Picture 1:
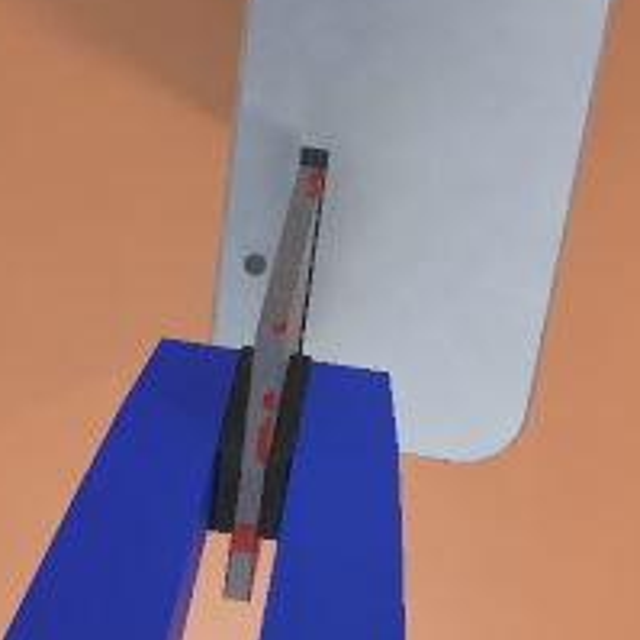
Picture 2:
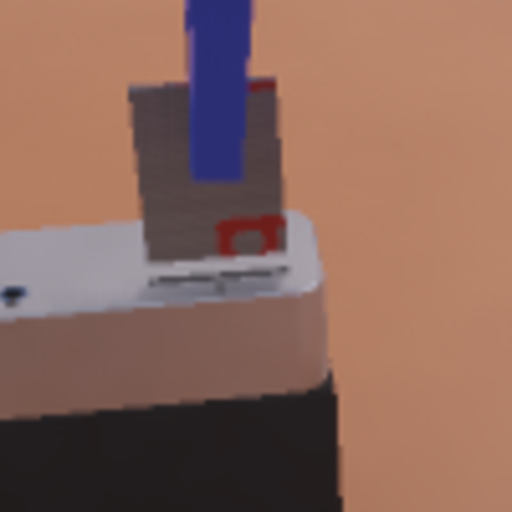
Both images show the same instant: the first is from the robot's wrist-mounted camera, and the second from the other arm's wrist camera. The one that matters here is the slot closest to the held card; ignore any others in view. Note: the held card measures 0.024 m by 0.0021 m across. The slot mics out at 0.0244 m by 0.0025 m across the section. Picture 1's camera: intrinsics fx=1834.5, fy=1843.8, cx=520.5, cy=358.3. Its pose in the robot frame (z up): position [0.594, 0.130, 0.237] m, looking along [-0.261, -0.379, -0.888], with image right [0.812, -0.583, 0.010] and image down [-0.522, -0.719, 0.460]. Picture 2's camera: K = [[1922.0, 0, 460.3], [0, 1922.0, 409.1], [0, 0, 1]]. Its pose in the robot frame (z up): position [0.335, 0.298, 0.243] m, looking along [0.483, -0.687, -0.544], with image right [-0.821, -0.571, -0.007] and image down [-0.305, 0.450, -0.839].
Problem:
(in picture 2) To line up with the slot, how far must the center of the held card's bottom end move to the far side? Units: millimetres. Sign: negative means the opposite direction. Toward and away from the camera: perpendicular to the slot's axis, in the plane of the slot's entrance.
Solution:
0.0
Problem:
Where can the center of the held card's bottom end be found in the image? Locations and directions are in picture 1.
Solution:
[295, 288]
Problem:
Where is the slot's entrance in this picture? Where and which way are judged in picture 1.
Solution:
[299, 271]
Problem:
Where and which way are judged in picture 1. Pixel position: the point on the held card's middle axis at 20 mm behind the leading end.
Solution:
[270, 394]
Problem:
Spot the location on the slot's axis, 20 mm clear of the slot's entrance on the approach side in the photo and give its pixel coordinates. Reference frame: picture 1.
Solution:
[275, 372]
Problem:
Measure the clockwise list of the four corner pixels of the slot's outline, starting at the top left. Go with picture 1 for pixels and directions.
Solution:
[301, 146], [329, 150], [296, 388], [270, 384]
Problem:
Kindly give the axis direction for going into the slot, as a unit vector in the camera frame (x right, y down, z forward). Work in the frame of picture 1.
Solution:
[-0.01, -0.46, 0.89]
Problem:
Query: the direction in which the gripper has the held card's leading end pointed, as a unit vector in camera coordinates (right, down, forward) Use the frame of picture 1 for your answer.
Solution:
[-0.01, -0.46, 0.89]
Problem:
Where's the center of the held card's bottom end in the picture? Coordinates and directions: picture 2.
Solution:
[217, 256]
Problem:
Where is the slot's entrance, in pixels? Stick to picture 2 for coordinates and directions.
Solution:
[219, 276]
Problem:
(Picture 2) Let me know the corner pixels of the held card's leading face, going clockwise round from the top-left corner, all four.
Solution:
[146, 259], [286, 247], [287, 253], [146, 265]
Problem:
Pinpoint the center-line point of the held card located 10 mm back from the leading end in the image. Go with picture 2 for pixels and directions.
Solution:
[212, 204]
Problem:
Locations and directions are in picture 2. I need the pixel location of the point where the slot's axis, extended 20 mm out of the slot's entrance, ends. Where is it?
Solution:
[209, 171]
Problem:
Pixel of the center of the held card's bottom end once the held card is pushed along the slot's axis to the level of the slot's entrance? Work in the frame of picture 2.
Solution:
[219, 276]
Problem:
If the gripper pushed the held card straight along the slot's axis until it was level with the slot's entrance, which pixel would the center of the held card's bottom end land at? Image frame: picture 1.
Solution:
[299, 271]
